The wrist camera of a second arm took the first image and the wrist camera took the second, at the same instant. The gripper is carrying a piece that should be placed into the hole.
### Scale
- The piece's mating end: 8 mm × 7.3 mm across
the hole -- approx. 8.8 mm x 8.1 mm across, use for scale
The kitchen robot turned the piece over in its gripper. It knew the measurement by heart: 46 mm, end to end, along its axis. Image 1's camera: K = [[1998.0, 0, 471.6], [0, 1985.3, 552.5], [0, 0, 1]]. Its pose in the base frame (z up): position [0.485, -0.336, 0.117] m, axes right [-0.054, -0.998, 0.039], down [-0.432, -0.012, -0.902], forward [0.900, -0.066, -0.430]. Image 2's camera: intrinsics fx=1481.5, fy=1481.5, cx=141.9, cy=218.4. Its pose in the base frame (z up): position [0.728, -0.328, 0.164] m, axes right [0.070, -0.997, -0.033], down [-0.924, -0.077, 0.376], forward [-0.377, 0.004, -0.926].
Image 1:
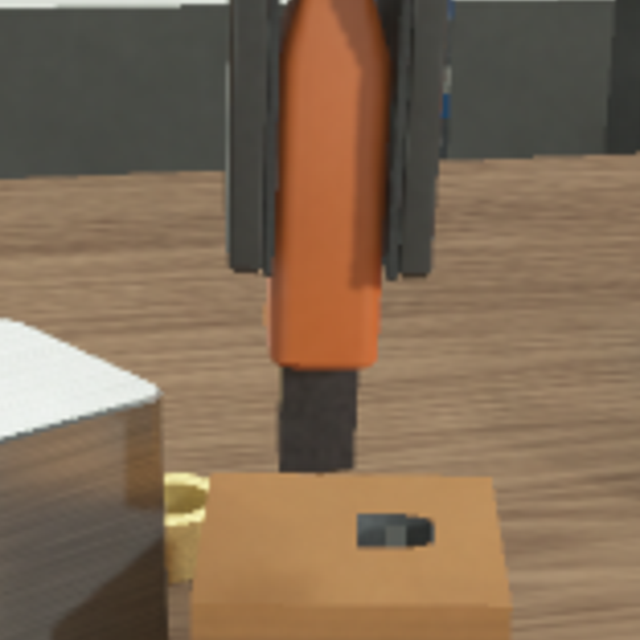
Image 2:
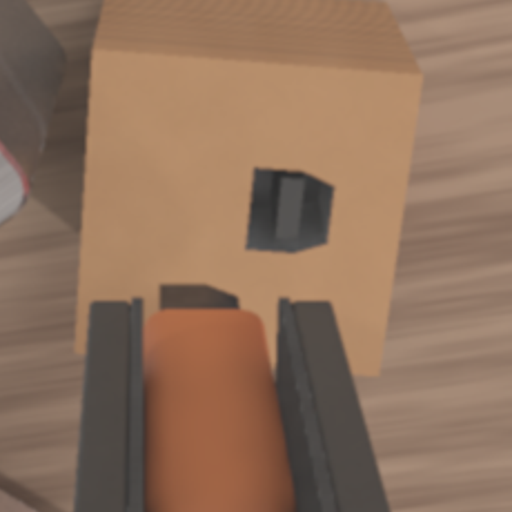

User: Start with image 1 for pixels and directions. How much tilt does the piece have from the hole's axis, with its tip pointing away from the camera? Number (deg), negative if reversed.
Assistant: -1
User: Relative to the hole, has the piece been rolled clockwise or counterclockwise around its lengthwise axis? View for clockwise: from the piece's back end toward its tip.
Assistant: counterclockwise
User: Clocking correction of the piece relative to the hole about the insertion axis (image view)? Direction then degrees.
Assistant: CW 4 deg
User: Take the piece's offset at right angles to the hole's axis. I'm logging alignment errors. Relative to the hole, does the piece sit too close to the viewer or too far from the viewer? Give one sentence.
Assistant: It sits too close to the viewer.
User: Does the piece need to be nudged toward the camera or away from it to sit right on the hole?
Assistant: Away from it
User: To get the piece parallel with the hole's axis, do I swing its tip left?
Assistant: no
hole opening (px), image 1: (396, 531)
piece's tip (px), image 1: (315, 459)
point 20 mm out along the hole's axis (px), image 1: (400, 352)
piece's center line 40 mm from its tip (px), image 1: (331, 53)
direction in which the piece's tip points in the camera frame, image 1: [-0.07, 0.91, 0.42]
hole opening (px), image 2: (290, 212)
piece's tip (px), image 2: (198, 322)
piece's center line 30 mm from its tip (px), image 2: (212, 498)
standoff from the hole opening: 11.2 mm
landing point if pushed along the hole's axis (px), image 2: (197, 273)
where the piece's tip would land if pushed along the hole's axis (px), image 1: (314, 560)
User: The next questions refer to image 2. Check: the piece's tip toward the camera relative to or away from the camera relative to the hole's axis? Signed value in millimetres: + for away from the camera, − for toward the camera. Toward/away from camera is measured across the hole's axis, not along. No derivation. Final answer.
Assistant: 5.8
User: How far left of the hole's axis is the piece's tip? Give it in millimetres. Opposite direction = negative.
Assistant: 9.5
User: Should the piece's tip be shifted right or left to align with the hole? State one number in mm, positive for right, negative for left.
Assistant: 9.5
